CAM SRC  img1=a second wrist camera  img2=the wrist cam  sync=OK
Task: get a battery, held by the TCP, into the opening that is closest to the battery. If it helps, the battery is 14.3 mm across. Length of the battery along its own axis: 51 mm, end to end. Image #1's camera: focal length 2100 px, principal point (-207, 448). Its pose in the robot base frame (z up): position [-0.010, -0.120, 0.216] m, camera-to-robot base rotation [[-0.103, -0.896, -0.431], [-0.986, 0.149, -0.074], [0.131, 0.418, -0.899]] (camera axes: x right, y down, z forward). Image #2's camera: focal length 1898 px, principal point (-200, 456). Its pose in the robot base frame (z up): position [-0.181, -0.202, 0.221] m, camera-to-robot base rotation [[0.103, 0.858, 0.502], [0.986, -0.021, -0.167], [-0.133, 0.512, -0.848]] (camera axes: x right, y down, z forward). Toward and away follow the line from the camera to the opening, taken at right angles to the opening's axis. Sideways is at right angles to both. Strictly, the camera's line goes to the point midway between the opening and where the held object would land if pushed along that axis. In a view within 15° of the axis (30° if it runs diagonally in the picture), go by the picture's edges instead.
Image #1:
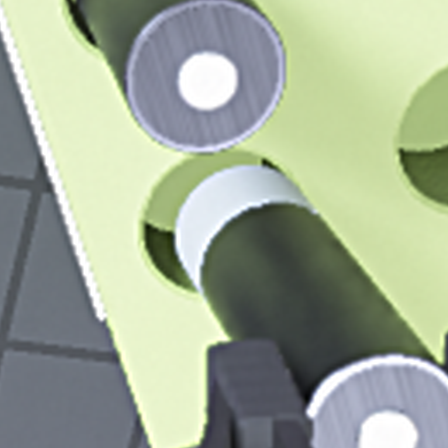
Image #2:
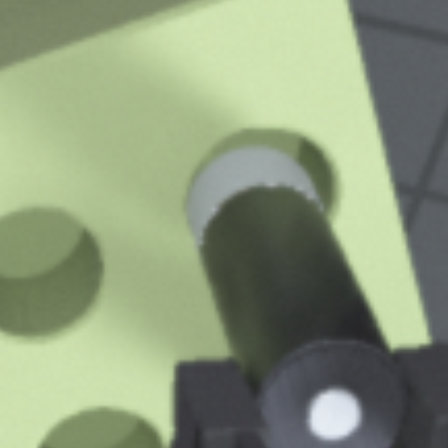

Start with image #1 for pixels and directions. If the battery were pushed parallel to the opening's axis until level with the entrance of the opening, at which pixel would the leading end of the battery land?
(239, 224)

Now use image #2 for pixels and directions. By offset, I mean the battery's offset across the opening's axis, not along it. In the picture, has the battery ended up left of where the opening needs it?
Yes

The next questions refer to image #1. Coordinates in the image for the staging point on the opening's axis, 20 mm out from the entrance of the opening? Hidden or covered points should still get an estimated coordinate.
(261, 300)

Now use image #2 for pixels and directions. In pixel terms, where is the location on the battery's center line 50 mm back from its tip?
(331, 410)

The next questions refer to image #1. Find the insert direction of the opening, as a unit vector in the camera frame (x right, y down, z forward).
[-0.01, -0.46, 0.89]

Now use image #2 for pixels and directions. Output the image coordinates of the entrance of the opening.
(263, 198)

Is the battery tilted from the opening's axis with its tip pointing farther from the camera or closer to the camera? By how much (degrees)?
0 degrees

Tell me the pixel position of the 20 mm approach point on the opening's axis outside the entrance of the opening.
(300, 266)

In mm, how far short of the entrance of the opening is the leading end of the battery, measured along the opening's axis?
1 mm

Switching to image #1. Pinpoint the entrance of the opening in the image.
(221, 225)

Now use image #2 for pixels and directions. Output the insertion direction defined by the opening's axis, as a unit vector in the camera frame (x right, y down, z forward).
[0.02, -0.48, 0.88]

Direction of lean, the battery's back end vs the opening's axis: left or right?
Left

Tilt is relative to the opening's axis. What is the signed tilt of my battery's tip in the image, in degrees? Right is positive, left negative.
2°

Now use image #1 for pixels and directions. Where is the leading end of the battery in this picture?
(241, 228)

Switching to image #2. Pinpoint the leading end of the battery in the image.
(249, 204)

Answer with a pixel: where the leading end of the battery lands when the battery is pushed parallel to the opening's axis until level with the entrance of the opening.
(247, 200)
